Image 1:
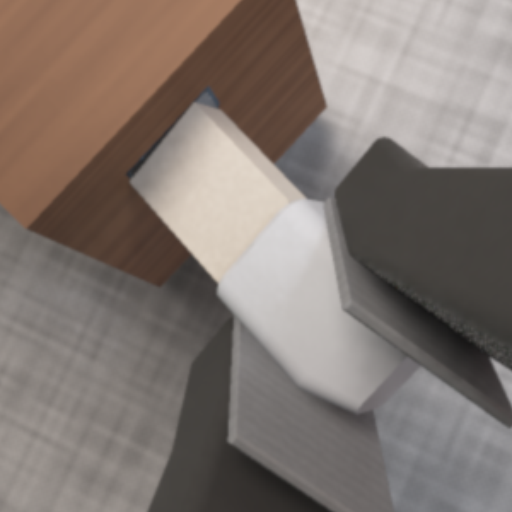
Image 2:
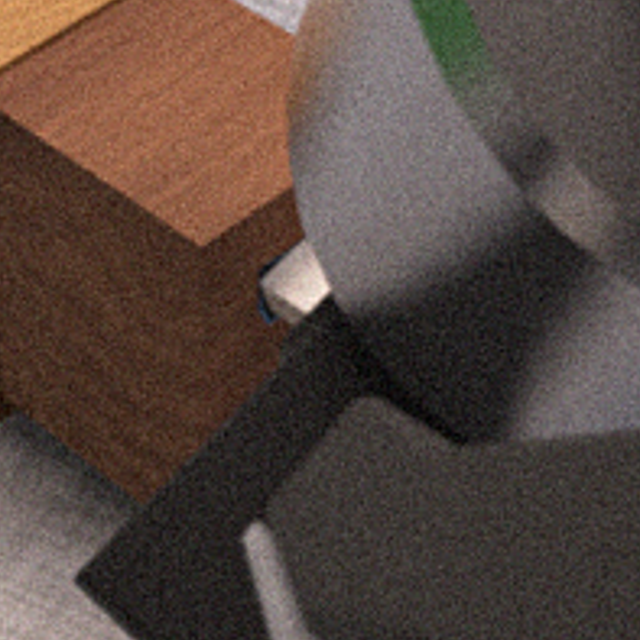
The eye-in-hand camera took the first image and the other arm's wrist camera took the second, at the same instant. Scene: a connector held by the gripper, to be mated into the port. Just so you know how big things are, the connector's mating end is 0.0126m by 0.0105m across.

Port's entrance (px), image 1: (177, 142)
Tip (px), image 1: (183, 146)
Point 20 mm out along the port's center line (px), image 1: (296, 250)
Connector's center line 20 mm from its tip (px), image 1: (289, 260)
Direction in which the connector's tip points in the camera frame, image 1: [-0.63, -0.67, 0.39]
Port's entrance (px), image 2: (294, 276)
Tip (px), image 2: (300, 275)
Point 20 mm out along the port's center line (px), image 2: (401, 348)
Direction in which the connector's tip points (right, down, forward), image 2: [-0.59, -0.48, 0.64]
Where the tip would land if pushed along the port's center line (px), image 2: (294, 271)
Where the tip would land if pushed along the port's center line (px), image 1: (176, 140)
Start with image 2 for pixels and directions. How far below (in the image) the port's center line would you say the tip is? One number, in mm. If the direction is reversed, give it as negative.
-1
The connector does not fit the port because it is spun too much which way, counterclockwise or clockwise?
counterclockwise
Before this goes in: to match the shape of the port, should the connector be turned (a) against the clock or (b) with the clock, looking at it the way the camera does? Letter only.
b
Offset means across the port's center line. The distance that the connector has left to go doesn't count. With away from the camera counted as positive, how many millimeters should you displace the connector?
1 mm
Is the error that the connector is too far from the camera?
No
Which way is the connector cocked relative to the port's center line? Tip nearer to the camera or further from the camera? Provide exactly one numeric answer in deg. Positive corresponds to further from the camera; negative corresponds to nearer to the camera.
10
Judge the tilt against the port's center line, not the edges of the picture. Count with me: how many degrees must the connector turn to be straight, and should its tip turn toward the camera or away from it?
10 degrees, toward the camera.
